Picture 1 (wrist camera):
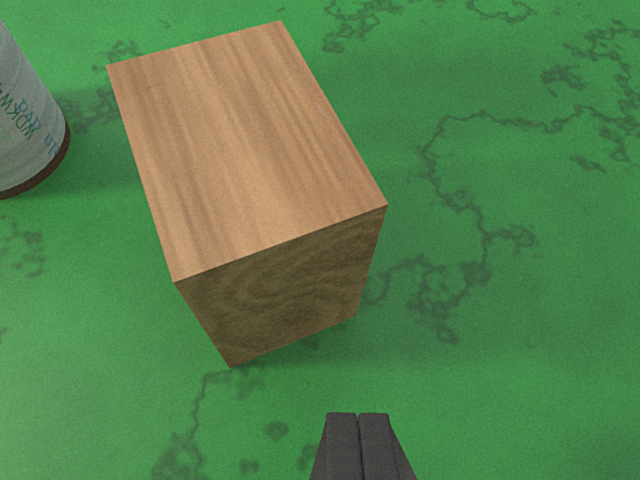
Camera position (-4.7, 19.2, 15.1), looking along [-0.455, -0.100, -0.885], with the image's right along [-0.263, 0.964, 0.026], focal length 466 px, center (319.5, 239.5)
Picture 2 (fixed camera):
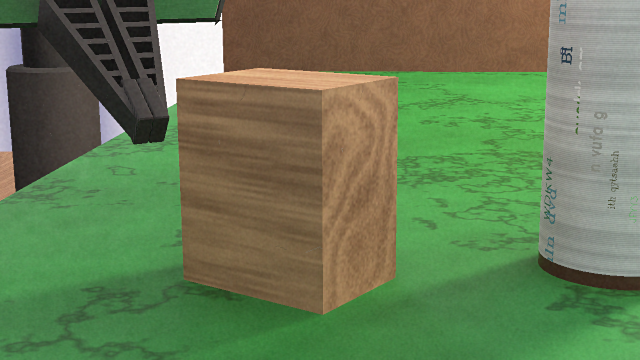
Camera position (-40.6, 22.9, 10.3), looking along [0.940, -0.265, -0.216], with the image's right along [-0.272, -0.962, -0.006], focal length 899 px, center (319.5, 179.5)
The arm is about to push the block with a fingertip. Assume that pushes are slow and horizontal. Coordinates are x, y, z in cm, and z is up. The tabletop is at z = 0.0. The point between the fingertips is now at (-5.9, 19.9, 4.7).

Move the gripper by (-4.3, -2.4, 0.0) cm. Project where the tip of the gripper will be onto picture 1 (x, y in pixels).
(302, 231)

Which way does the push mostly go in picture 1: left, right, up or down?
up

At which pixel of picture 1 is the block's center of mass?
(252, 212)

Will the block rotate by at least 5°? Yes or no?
Yes

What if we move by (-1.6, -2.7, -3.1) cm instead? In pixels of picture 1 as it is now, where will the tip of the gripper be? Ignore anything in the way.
(267, 359)

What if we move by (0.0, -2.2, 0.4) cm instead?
(254, 402)
